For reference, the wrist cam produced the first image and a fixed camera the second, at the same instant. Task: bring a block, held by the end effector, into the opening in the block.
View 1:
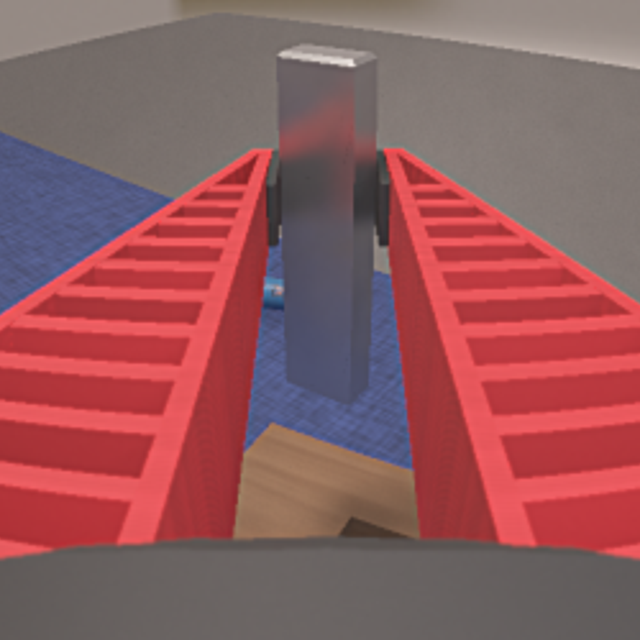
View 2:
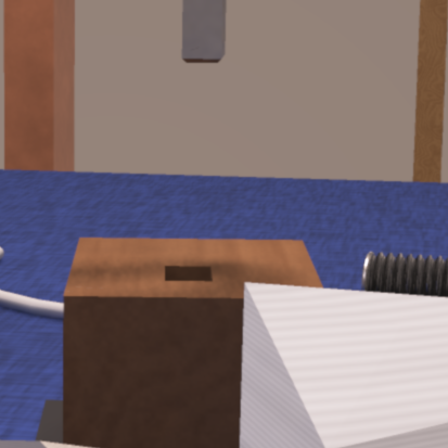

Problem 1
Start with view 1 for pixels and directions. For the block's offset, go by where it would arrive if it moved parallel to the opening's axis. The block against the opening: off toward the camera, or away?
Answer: away

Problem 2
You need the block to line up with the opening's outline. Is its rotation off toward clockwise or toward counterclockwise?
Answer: It's off toward clockwise.

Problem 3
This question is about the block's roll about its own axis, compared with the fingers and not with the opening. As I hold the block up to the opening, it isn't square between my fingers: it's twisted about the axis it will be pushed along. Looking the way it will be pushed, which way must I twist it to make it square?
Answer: Counterclockwise

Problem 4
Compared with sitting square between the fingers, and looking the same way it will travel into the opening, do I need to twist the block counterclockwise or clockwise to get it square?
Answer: counterclockwise

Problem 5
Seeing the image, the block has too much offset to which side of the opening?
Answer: The left

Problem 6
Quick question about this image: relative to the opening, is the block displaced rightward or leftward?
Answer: It's displaced leftward.

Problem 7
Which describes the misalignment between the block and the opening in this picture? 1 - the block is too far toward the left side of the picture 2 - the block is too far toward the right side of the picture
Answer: 1
